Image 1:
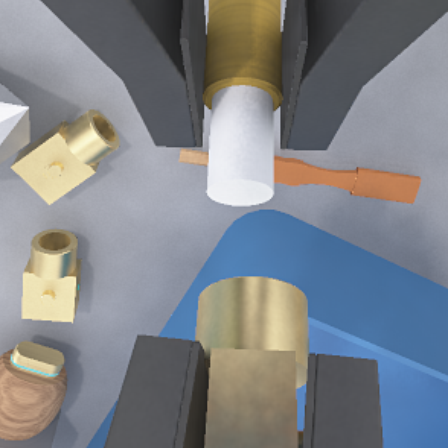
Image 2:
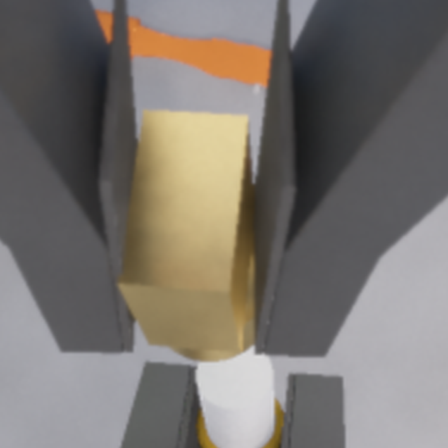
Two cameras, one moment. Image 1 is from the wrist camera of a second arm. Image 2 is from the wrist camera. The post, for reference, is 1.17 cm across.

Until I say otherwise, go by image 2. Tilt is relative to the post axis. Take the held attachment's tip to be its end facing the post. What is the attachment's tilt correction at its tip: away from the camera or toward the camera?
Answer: The tip needs 11° toward the camera.

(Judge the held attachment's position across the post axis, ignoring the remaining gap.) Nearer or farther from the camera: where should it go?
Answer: nearer

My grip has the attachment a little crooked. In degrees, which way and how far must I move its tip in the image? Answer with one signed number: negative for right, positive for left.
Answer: 2°
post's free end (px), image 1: (240, 193)
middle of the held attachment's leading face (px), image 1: (253, 300)
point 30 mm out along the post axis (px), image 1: (235, 381)
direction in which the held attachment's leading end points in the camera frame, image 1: [0.02, -0.73, 0.69]
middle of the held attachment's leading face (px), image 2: (211, 301)
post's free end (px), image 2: (234, 373)
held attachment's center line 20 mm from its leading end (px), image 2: (197, 247)
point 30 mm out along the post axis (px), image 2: (221, 271)
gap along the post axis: 18 mm
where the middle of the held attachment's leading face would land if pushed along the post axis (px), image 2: (219, 358)
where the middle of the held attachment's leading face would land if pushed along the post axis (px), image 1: (254, 198)
